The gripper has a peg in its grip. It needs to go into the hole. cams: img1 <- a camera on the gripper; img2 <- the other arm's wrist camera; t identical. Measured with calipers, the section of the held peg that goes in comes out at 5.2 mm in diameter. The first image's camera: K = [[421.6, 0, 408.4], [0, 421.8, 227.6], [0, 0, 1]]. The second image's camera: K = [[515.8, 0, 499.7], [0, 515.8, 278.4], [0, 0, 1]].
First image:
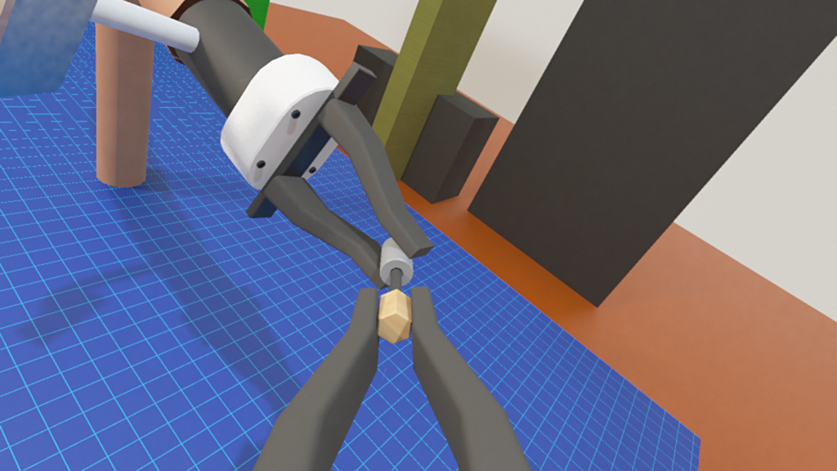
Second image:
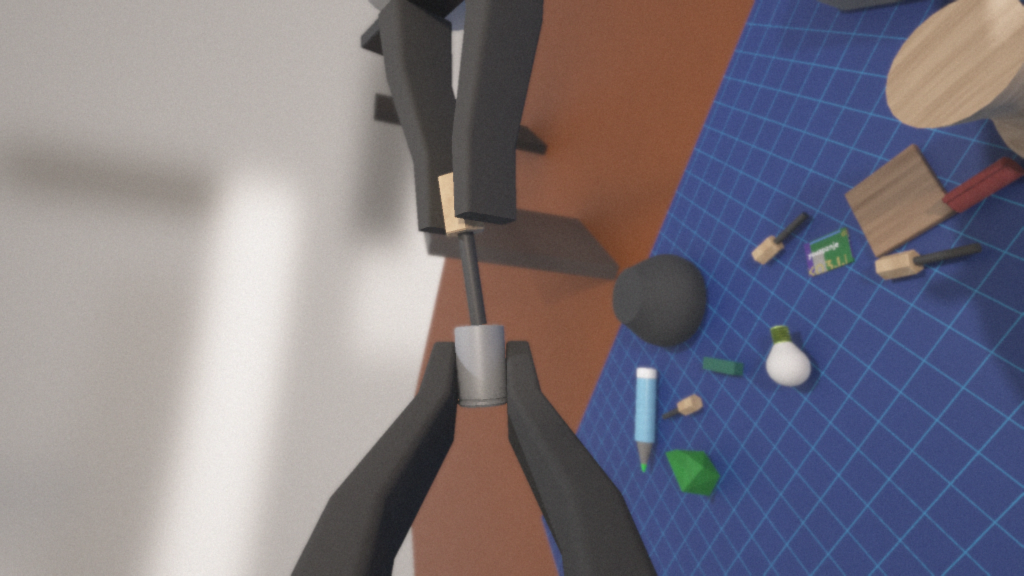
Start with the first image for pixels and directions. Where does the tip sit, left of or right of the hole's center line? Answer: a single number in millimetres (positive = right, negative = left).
-0.1
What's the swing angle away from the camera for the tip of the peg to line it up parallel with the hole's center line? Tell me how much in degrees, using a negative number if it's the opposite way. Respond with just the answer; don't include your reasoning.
-7
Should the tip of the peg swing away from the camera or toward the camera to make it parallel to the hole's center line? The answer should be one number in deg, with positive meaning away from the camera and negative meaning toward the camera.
-7
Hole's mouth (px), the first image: (396, 273)
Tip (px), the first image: (396, 273)
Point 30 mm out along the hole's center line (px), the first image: (396, 312)
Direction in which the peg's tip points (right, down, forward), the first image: [-0.01, -0.31, 0.95]
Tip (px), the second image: (479, 324)
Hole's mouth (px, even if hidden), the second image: (479, 326)
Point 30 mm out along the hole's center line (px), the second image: (474, 234)
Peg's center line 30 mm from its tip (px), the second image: (465, 231)
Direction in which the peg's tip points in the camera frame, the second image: [0.15, 0.99, -0.05]
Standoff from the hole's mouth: 0.5 mm
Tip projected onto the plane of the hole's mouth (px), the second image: (479, 326)
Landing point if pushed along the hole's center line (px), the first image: (396, 273)
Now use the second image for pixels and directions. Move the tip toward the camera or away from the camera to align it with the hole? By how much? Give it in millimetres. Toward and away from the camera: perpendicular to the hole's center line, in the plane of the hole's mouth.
Away, 0.1 mm
